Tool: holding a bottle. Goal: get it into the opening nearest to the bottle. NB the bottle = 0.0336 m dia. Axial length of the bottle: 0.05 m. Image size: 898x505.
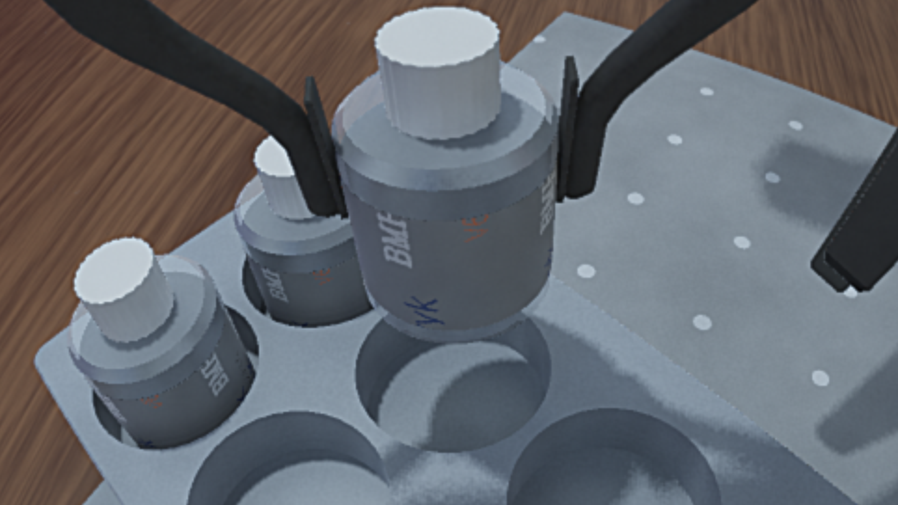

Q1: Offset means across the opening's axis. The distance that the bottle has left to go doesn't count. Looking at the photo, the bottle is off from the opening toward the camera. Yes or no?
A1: No
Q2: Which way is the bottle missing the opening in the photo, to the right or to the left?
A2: It's missing it to the right.
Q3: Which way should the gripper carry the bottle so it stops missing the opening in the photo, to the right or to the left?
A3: It should carry it to the left.
